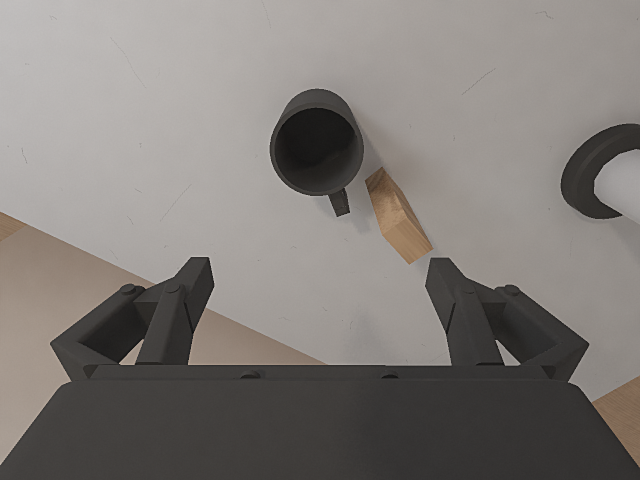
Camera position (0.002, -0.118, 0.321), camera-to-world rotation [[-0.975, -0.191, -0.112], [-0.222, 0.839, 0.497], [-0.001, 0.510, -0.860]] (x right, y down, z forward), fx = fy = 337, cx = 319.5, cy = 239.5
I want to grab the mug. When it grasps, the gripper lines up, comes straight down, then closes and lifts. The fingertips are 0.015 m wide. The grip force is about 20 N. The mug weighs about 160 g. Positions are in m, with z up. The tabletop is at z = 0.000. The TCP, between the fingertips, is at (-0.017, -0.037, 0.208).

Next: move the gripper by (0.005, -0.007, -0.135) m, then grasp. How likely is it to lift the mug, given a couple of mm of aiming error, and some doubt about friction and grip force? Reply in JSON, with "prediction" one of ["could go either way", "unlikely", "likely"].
{"prediction": "could go either way"}
